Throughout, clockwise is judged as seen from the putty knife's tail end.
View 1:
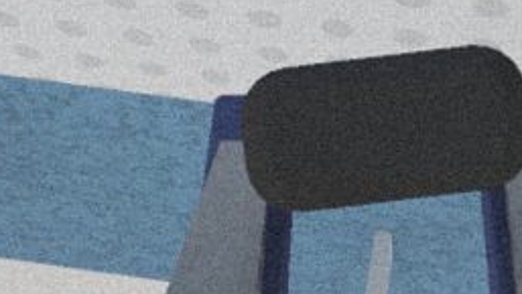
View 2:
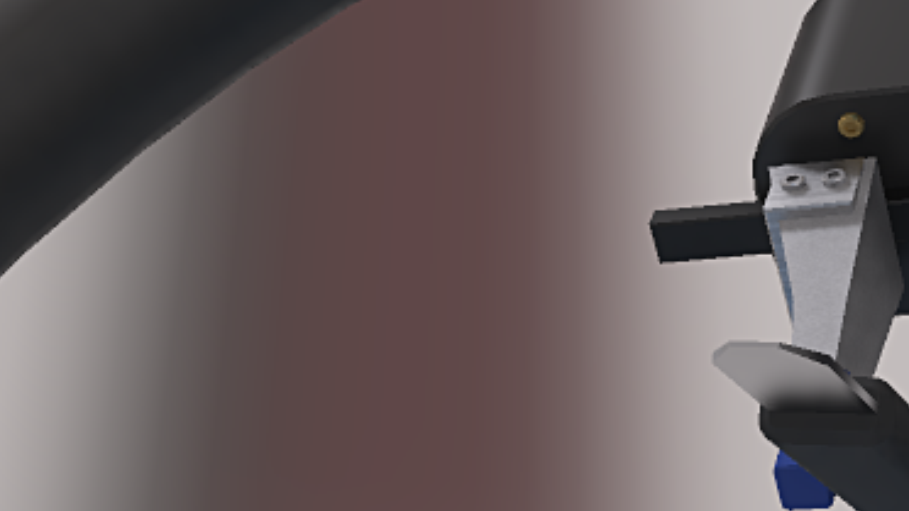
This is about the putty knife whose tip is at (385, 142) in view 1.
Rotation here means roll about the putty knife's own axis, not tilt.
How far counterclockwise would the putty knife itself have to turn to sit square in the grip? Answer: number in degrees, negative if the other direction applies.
-5.9
